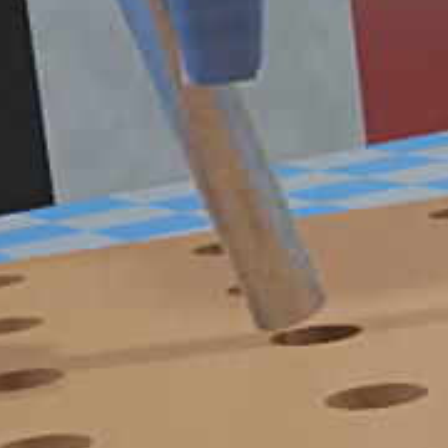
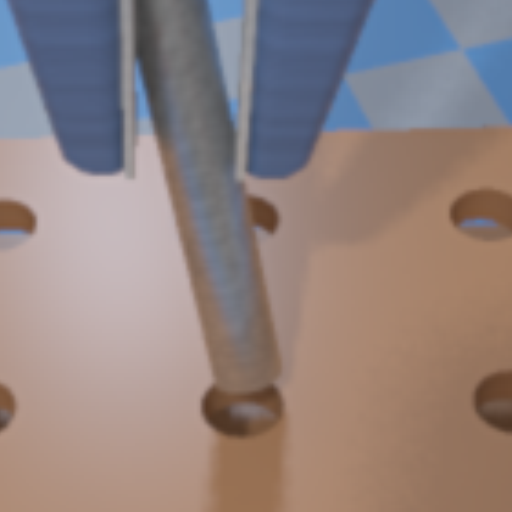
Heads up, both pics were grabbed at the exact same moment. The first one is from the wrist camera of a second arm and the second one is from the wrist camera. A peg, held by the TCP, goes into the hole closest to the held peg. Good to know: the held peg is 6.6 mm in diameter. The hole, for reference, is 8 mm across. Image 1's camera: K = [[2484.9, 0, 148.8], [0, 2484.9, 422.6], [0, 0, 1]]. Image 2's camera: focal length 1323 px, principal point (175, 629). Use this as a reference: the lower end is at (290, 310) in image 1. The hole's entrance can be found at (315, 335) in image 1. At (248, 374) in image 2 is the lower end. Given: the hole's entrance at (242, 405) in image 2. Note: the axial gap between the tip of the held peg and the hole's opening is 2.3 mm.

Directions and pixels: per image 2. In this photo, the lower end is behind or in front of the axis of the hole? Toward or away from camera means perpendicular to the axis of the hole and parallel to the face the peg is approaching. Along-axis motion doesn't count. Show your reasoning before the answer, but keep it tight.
Image 2: lower end at (248, 374), hole at (242, 405)
Image 1: lower end at (290, 310), hole at (315, 335)
Let g be the gap along the axis, d the offset away from image 2's camera, and s the offset to the right in image 2
s ≈ 0.6 mm
In image 2 it looks 2.9 mm out along the axis: 0.66 g + 0.75 d = 2.9
In image 1 it looks 2.3 mm out along the axis: 0.98 g - 0.03 d + 0.2 s = 2.3
Solving: g = 2.3 mm, d = 1.9 mm
=> Behind

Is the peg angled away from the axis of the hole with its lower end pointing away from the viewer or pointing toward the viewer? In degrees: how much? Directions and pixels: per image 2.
16° toward

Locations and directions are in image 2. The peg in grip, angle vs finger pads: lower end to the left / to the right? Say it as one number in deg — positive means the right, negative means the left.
14

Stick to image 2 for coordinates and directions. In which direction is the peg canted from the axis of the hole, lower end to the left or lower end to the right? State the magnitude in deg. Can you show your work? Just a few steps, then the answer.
Lower end at (248, 374)
30 mm back along its center line: (177, 53)
If it were straight, that would be at (247, 99)
The difference has a component of 72.1 px to the left
At about 12.87 px/mm, that's 72.1 / 12.87 = 5.6 mm
Its rear end leans asin(5.6 / 30) = 11° that way, so its lower end points to the right
=> 11° right
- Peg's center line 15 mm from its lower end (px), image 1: (227, 158)
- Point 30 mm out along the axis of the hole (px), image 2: (240, 142)
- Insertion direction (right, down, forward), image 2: [0.05, 0.53, 0.85]
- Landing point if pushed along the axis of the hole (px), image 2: (248, 390)
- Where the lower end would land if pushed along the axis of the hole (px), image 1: (293, 337)
